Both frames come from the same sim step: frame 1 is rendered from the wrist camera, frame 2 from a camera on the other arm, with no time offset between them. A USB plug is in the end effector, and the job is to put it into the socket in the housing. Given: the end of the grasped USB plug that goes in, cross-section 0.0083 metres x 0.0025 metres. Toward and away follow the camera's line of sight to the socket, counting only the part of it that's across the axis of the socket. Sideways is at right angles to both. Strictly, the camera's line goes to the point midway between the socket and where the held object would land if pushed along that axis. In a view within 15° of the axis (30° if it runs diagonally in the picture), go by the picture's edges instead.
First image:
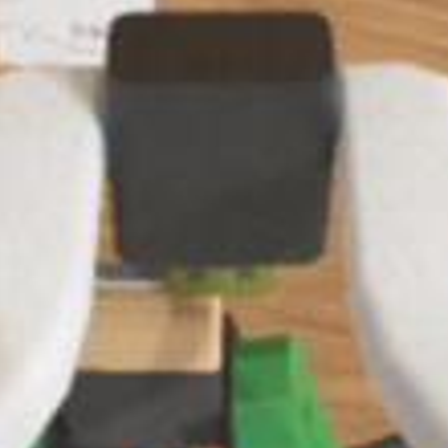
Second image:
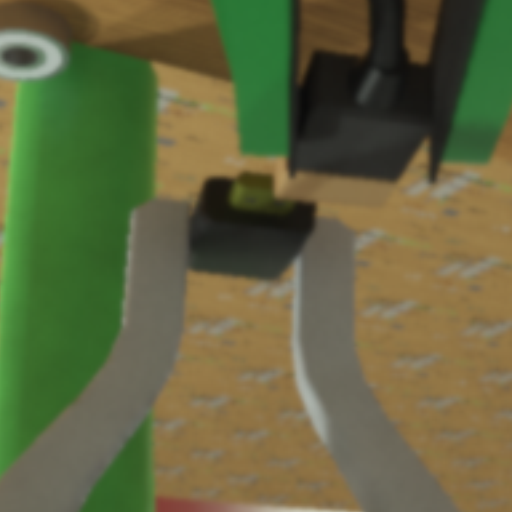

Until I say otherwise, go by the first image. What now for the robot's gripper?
Move the USB plug 6.9 mm left and 2.0 mm farther from the camera. Then slide it straight in.

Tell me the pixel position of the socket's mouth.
[127, 278]

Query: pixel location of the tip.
[219, 285]

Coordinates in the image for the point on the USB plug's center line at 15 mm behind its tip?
[219, 164]

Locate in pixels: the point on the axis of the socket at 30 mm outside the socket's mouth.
[91, 8]

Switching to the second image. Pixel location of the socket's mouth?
[329, 175]

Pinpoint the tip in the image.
[270, 182]

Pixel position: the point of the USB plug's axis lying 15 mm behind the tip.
[249, 225]

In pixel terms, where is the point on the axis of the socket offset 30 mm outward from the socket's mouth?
[286, 259]

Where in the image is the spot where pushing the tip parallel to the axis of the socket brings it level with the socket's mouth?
[271, 179]

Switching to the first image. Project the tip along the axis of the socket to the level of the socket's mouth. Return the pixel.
[220, 291]
